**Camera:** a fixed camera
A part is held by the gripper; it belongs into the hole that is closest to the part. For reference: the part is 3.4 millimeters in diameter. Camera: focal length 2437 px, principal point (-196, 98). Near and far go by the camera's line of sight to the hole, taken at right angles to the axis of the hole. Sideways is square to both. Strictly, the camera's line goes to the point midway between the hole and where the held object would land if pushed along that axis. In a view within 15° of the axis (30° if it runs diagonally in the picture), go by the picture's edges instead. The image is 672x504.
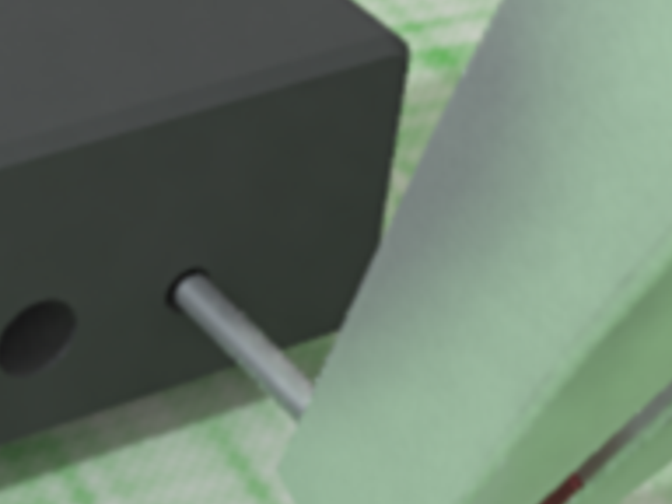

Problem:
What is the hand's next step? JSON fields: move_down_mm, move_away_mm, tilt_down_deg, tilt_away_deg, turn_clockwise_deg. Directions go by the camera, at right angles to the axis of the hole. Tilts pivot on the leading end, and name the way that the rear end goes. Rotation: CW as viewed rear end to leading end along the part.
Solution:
{"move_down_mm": 0.2, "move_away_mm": 0.1, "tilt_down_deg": 0, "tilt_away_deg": 0, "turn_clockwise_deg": 0}
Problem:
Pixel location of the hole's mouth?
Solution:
(187, 290)
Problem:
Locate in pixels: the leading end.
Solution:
(189, 288)
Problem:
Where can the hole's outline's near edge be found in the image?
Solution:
(175, 278)
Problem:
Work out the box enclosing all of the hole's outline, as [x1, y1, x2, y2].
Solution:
[164, 267, 210, 313]
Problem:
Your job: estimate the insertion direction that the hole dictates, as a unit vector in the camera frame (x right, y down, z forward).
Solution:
[-0.44, -0.50, 0.75]
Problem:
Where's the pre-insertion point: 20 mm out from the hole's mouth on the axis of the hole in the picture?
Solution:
(319, 421)
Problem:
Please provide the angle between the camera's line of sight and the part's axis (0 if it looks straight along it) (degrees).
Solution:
51°
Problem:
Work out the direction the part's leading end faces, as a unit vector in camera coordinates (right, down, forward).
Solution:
[-0.44, -0.50, 0.75]
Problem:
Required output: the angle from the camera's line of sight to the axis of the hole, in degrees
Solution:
51°
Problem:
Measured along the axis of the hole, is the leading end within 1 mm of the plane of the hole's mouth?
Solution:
yes
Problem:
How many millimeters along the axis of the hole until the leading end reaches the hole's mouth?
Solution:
0.2 mm
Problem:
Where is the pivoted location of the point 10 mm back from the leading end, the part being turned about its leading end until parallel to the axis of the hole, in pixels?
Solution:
(253, 352)
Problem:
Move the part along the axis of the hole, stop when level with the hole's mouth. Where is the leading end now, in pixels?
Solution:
(189, 288)
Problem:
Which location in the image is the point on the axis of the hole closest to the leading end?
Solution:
(188, 291)
